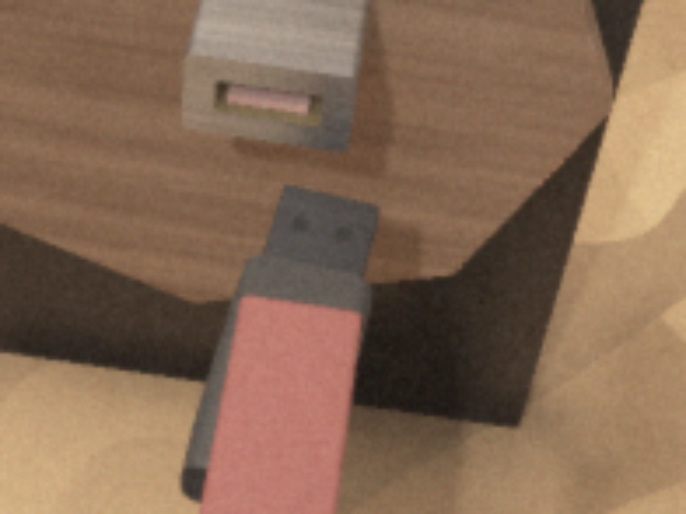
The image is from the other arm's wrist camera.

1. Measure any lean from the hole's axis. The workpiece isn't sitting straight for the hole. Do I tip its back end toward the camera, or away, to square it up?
Toward
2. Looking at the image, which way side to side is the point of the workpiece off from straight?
Right
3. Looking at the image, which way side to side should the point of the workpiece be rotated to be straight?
Left
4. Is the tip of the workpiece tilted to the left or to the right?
The tip is tilted to the right.
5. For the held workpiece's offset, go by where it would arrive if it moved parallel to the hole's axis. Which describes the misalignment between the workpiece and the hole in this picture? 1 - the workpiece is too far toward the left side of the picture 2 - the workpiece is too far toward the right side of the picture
2
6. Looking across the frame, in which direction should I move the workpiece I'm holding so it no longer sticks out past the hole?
To the left.
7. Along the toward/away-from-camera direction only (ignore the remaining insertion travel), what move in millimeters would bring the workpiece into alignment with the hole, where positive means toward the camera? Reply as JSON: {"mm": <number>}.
{"mm": 13}
